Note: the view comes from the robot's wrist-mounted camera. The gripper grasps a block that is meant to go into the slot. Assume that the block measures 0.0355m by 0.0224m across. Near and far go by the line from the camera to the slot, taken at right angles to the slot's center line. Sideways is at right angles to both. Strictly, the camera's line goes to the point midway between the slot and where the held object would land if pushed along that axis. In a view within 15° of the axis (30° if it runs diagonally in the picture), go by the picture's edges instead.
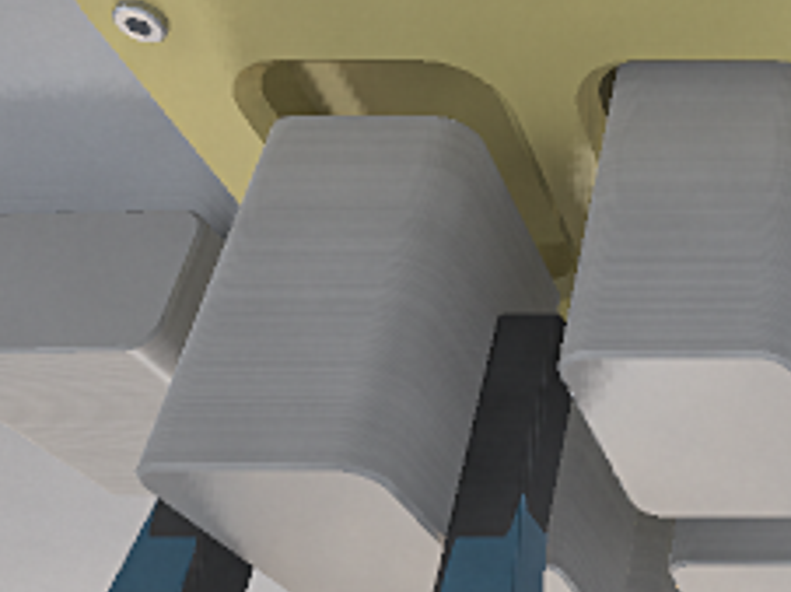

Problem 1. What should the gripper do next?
It's lined up and straight, so slide it straight in.
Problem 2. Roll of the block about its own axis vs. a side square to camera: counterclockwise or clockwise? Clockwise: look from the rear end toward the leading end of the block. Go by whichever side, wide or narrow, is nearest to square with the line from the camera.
counterclockwise
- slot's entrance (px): x=428, y=197
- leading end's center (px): x=430, y=221
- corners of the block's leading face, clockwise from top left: x=264, y=115, x=468, y=115, x=563, y=305, x=400, y=305
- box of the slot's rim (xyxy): [232, 74, 581, 293]
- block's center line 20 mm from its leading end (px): x=389, y=366
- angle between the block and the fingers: 0°
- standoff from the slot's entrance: 2.4 mm
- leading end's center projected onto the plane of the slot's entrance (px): x=435, y=204
